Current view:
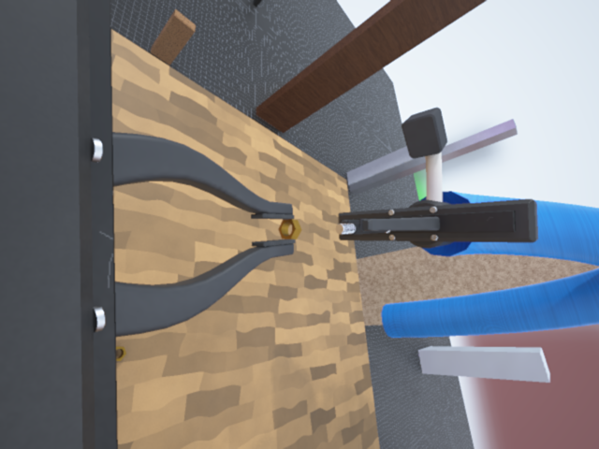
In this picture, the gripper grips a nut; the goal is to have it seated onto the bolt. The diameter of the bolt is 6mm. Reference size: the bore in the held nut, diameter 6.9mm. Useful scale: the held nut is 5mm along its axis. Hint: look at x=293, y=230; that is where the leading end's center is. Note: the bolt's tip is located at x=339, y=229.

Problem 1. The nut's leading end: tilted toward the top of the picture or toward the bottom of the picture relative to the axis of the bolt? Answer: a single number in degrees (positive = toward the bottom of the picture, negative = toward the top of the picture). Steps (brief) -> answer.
Leading end at x=293, y=230
10 mm back along its center line: x=279, y=227
If it were straight, that would be at x=278, y=230
The difference has a component of 2.7 px toward the top of the picture
At about 2.14 px/mm, that's 2.7 / 2.14 = 1.3 mm
Its back end leans asin(1.3 / 10) = 7° that way, so its leading end points toward the bottom of the picture
Answer: 7

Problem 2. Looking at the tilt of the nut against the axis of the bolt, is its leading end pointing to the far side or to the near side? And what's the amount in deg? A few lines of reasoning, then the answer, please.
Leading end at x=293, y=230
10 mm back along its center line: x=279, y=227
If it were straight, that would be at x=278, y=230
The difference has a component of 1.6 px to the near side
At about 1.41 px/mm, that's 1.6 / 1.41 = 1.1 mm
Its back end leans asin(1.1 / 10) = 6° that way, so its leading end points to the far side
Answer: far side, 6 degrees

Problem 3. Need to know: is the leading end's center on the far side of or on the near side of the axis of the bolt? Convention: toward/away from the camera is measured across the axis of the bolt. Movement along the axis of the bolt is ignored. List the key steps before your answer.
Leading end at x=293, y=230, bolt at x=339, y=229
Gap along the axis ≈ 29.5 mm
Pushed straight on, it lands at x=330, y=228
Its miss has a component of 9.2 px to the far side
Scale that way ≈ 1.42 px/mm
Offset = 9.2 / 1.42 = 6.5 mm
Answer: far side
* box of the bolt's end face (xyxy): [335, 223, 343, 234]
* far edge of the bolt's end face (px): x=335, y=229
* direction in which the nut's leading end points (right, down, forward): [0.62, 0.12, 0.78]
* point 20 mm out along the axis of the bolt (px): x=315, y=229
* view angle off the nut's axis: 40 degrees
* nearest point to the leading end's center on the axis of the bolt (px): x=302, y=230
